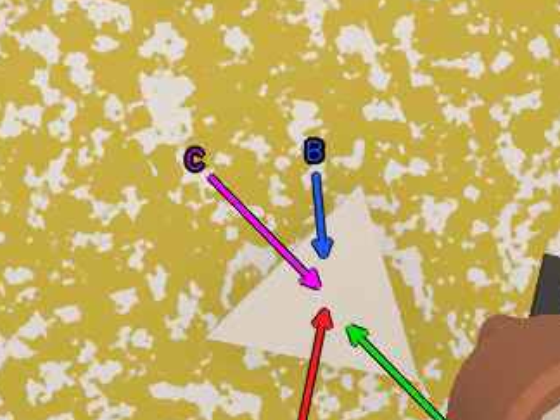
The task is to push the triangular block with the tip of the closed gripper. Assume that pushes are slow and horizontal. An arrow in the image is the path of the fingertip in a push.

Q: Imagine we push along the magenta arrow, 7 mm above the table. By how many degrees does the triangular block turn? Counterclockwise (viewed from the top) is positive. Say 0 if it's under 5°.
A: 0
